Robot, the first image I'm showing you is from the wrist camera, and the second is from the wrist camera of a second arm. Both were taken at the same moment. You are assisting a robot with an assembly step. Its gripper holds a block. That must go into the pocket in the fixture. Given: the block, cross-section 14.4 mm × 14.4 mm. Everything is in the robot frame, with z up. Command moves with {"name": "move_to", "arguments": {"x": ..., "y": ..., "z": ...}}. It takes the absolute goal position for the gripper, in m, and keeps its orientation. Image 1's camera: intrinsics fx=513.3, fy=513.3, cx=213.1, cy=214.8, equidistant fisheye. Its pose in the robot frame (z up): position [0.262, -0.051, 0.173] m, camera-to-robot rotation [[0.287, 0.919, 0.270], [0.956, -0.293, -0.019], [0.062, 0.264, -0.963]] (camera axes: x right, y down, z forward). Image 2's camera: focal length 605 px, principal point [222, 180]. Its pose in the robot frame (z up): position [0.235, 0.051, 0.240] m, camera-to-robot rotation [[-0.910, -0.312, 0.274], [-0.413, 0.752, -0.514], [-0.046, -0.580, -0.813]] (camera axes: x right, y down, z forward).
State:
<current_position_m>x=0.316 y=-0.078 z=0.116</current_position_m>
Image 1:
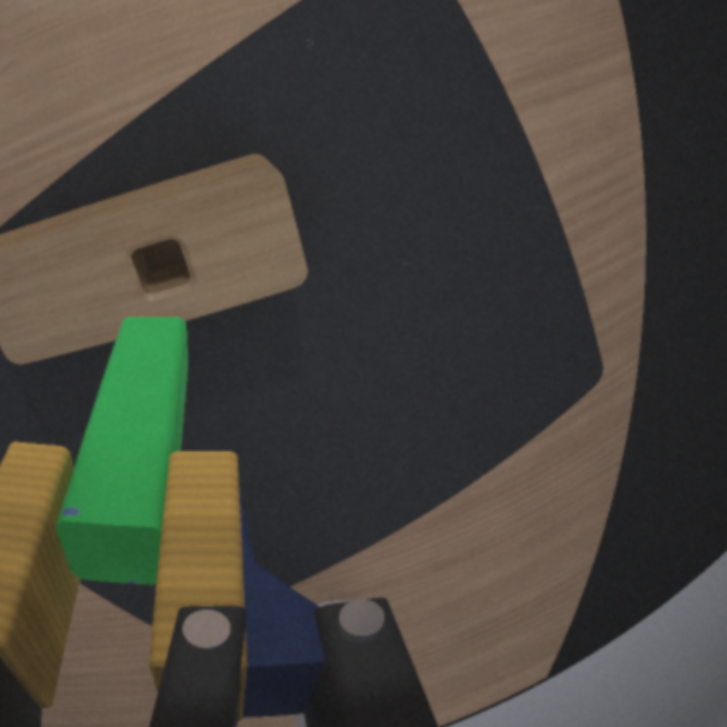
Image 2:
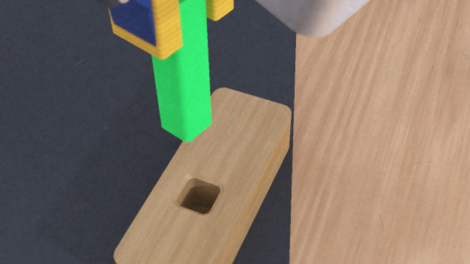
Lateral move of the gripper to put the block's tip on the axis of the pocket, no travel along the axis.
{"name": "move_to", "arguments": {"x": 0.315, "y": -0.078, "z": 0.116}}
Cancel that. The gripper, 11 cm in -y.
{"name": "move_to", "arguments": {"x": 0.316, "y": -0.188, "z": 0.116}}
